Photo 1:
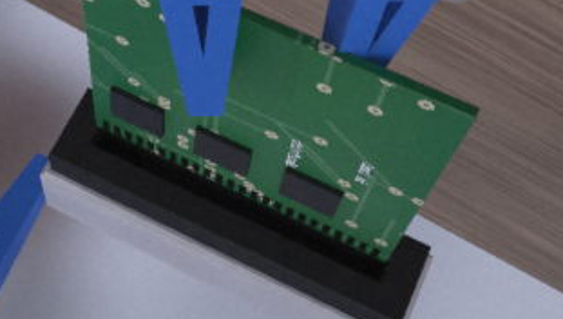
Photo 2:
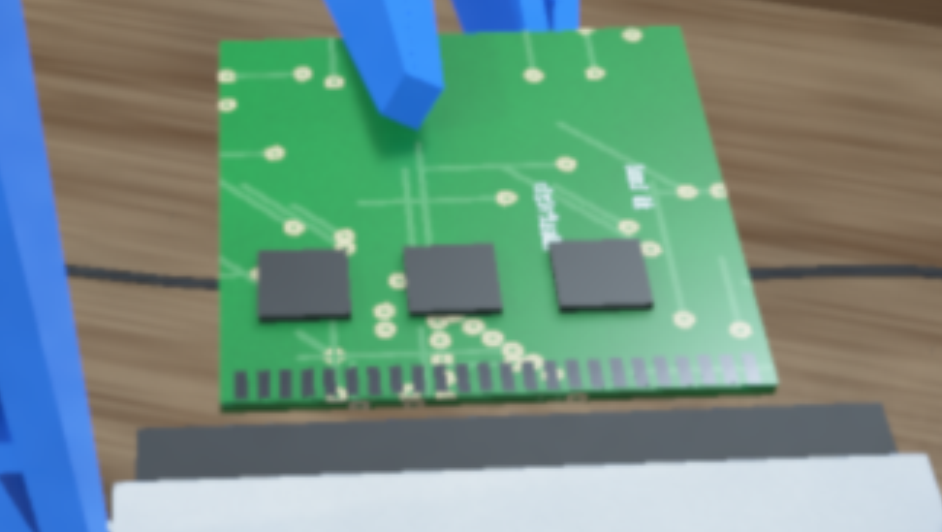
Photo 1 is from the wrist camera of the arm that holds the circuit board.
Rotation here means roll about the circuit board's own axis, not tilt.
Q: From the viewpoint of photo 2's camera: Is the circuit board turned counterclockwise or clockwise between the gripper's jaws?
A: counterclockwise
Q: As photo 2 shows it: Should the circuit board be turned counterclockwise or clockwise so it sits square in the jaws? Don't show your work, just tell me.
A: clockwise
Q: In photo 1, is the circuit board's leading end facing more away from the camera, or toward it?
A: away
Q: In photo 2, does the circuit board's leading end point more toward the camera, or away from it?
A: toward
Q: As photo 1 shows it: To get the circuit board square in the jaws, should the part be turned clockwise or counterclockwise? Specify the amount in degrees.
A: 28° counterclockwise
